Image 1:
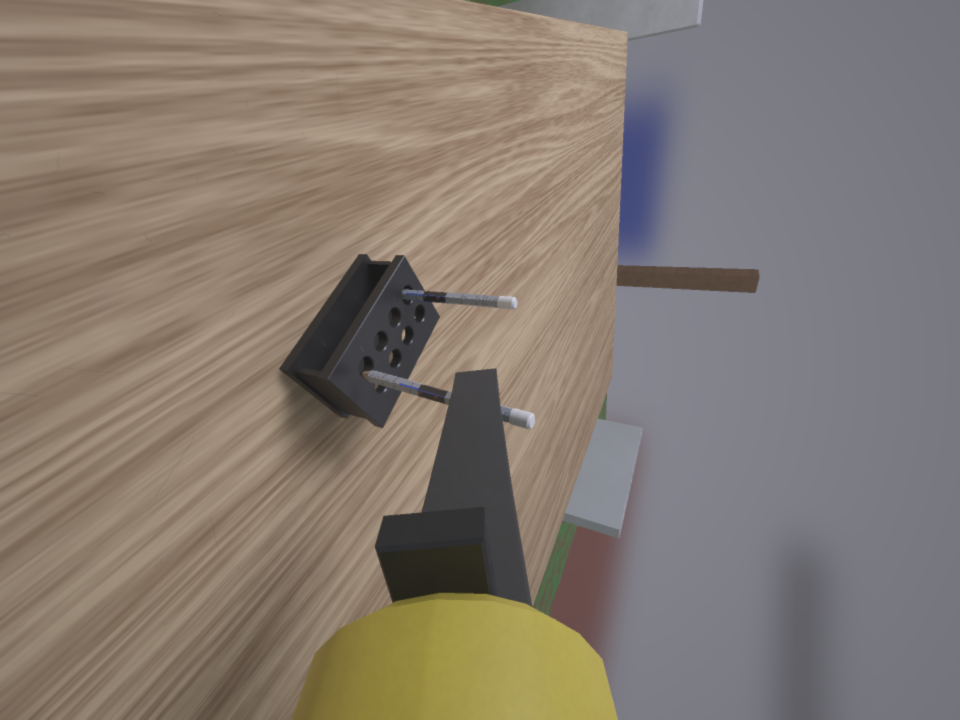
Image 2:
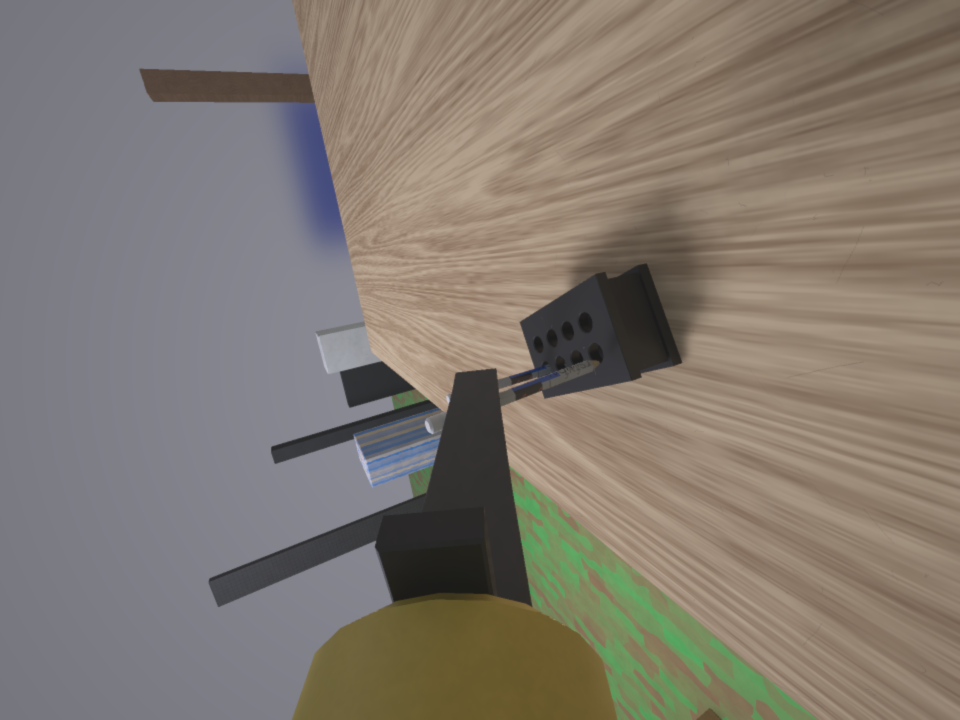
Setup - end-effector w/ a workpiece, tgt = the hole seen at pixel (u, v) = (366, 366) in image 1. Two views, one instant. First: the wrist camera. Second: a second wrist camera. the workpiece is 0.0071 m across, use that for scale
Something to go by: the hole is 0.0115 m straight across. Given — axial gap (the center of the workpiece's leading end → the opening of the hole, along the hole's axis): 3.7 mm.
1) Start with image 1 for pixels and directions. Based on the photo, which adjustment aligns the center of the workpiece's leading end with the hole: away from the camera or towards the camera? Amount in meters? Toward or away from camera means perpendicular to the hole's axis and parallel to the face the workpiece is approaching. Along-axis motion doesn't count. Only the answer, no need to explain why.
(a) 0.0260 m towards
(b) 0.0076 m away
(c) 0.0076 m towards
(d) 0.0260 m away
b

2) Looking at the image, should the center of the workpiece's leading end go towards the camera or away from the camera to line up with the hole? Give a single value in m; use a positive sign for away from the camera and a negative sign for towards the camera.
0.0076

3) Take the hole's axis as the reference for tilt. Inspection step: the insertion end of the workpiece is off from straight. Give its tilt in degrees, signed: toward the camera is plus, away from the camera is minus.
-4°

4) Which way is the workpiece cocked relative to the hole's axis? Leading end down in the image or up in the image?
Up

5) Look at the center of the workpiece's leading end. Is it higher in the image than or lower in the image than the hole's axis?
Lower

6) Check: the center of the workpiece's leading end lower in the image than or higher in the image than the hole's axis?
Lower
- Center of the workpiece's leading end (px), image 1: (360, 372)
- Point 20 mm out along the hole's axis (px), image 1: (394, 372)
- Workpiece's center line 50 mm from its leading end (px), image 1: (432, 393)
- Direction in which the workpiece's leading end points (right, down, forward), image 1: [-0.84, -0.18, 0.50]
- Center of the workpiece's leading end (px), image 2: (600, 361)
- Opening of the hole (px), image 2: (595, 353)
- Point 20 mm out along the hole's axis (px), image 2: (566, 362)
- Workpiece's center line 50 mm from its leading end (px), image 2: (527, 389)
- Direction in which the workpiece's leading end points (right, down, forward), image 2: [0.84, -0.26, 0.47]
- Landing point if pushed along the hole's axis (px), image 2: (606, 359)
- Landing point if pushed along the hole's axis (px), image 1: (355, 371)

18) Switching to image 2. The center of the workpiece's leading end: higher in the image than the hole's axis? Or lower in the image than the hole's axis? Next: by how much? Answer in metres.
Lower, 0.0052 m

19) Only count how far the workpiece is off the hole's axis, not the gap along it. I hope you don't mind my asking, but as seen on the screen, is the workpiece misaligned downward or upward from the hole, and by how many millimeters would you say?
Downward, 5.2 mm
